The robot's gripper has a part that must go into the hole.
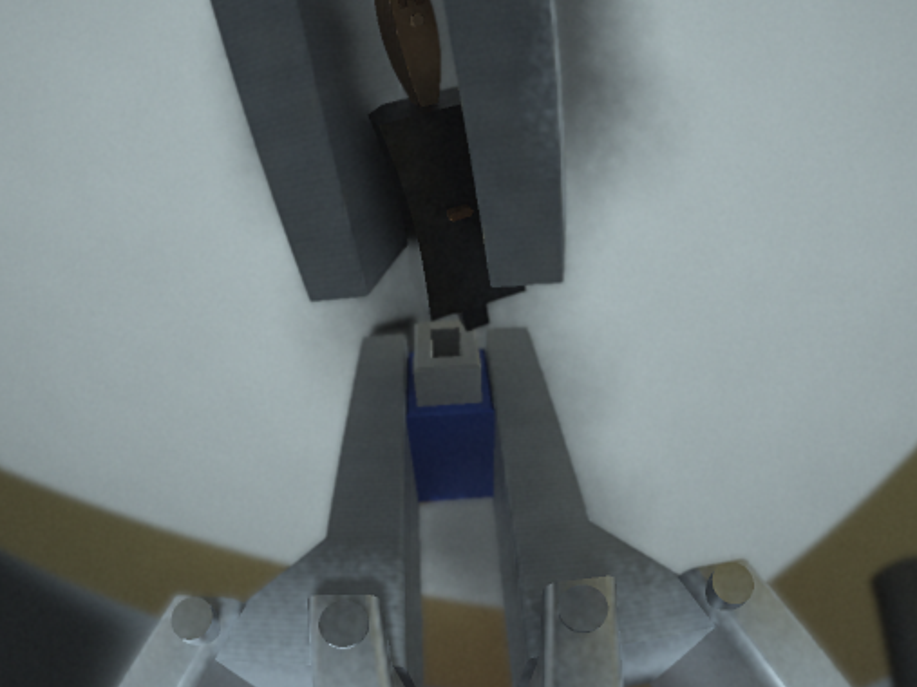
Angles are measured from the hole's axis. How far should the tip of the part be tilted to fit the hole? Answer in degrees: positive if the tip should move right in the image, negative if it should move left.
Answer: -9°
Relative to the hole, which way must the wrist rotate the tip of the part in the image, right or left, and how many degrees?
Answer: Left, 9 degrees
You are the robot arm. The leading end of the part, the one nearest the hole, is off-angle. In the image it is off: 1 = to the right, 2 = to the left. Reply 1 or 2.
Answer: 1
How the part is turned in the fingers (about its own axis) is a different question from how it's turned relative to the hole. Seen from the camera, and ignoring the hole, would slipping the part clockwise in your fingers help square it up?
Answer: Yes
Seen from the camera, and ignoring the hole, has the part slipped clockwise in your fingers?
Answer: No
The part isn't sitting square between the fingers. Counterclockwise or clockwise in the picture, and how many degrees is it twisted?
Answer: Counterclockwise, 26°
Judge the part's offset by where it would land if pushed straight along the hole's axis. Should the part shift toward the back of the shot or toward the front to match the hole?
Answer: Toward the back
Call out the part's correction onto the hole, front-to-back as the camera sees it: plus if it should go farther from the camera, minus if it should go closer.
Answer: +1 mm
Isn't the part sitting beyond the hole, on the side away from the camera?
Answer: No
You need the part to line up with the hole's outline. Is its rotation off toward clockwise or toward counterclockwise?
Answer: It's off toward counterclockwise.
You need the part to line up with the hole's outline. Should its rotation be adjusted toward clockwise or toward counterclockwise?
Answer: It should be adjusted toward clockwise.
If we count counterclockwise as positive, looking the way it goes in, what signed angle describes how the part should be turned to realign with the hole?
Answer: -13°
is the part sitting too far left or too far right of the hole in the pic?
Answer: too far right
